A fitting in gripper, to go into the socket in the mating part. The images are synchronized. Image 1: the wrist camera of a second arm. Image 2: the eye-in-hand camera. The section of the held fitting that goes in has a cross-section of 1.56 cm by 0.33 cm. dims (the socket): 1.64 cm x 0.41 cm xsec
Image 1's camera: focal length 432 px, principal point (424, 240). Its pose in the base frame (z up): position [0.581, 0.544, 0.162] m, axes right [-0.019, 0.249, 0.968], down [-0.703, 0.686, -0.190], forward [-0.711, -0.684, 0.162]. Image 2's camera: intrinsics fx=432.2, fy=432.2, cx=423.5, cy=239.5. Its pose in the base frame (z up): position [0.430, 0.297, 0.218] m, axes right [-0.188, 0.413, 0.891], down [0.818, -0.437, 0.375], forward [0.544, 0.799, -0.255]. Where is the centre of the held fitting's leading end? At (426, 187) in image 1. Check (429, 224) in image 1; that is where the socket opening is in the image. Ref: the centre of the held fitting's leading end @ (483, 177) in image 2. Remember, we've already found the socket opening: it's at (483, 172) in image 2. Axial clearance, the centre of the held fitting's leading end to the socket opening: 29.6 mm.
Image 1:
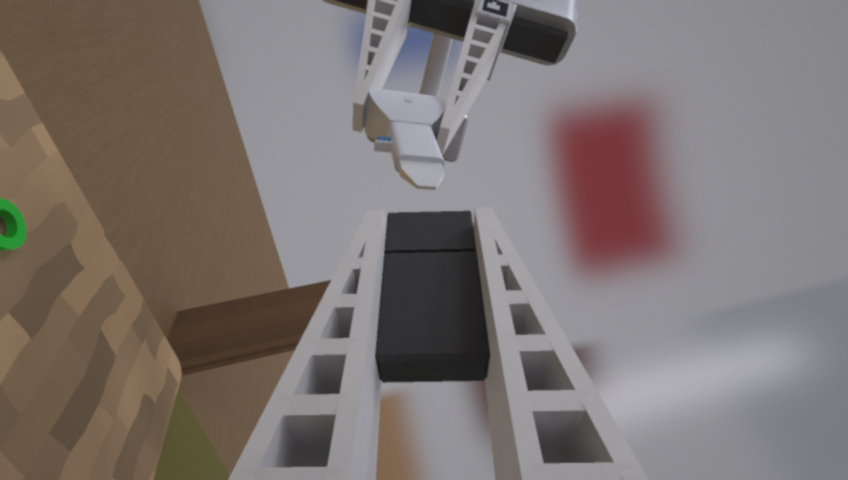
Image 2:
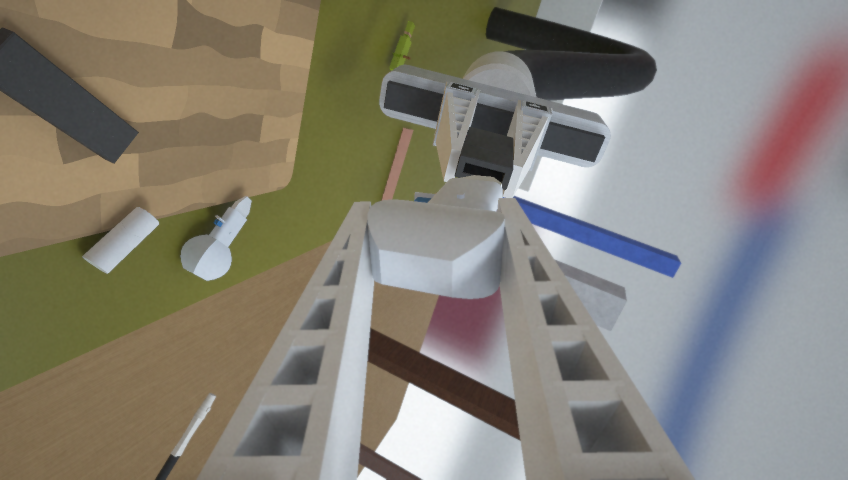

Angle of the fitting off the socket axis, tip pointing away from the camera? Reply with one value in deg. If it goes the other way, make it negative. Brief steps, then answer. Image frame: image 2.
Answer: Tip at (483, 177)
50 mm back along its center line: (437, 242)
If it were straight, that would be at (471, 253)
The difference has a component of 3.5 px closer to the camera
At about 3.52 px/mm, that's 3.5 / 3.52 = 1.0 mm
Its back end leans asin(1.0 / 50) = 1° that way, so its tip points farther from the camera
Answer: 1

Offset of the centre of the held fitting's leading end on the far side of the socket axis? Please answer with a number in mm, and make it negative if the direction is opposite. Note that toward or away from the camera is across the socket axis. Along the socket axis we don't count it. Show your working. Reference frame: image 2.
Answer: Image 2: tip at (483, 177), socket at (483, 172)
Image 1: tip at (426, 187), socket at (429, 224)
Let g be the gap along the axis, d the offset away from image 2's camera, and s the offset to the right in image 2
s ≈ 0.4 mm
In image 2 it looks 1.7 mm out along the axis: 0.35 g + 0.94 d = 1.7
In image 1 it looks 12.6 mm out along the axis: 0.66 g + 0.74 d - 0.09 s = 12.6
Solving: g = 29.4 mm, d = -9.1 mm
Answer: -9.1

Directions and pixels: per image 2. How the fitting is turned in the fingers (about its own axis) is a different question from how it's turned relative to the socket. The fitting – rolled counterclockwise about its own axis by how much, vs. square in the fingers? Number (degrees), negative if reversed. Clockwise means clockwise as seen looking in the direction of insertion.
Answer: -1

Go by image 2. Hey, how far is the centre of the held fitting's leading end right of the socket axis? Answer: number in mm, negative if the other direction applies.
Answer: 0.4

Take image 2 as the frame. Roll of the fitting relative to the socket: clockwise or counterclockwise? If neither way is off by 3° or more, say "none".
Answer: Counterclockwise

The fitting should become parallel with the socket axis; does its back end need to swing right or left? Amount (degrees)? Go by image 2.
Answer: 10° right

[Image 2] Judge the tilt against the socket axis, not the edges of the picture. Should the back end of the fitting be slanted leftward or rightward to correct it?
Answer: It should be slanted rightward.
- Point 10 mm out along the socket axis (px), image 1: (429, 202)
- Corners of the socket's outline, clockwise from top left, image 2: (465, 163), (504, 173), (501, 182), (462, 172)
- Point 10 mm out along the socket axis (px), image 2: (481, 181)
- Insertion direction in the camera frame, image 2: [0.18, -0.49, 0.86]
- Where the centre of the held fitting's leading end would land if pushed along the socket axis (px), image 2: (487, 151)
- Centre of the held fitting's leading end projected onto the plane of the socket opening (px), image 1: (427, 249)
